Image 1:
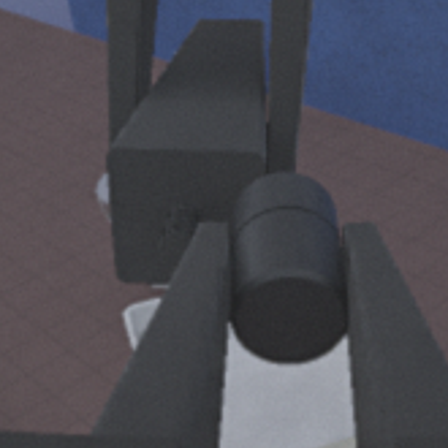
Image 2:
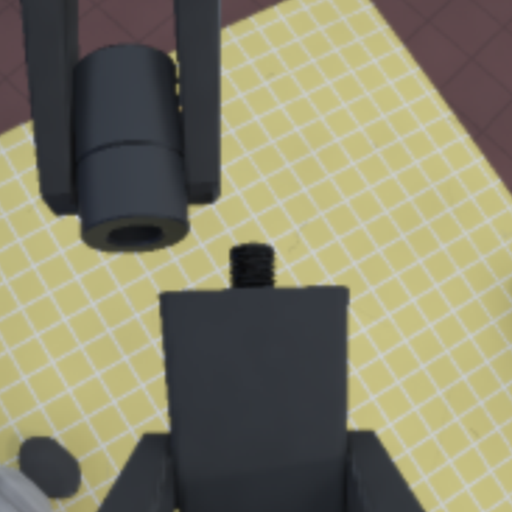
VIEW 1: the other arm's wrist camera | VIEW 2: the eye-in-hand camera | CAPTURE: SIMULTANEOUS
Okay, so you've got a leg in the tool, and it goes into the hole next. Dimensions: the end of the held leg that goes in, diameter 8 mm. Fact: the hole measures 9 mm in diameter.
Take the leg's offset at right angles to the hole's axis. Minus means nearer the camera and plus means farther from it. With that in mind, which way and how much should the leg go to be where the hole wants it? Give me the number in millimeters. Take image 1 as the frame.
-8.9 mm
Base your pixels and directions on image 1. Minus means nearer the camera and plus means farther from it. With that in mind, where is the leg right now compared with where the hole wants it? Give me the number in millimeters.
+8.9 mm
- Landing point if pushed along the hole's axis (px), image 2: (250, 240)
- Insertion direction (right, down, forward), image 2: [-0.11, -0.96, 0.27]
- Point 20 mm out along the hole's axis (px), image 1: (282, 164)
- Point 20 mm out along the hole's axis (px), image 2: (144, 356)
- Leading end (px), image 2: (251, 249)
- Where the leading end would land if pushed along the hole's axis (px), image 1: (179, 256)
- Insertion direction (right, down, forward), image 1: [0.03, 0.39, -0.92]
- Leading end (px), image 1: (179, 251)
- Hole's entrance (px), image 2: (135, 236)
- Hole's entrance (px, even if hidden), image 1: (285, 217)
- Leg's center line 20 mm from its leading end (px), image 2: (256, 366)
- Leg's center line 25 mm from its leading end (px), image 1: (196, 185)
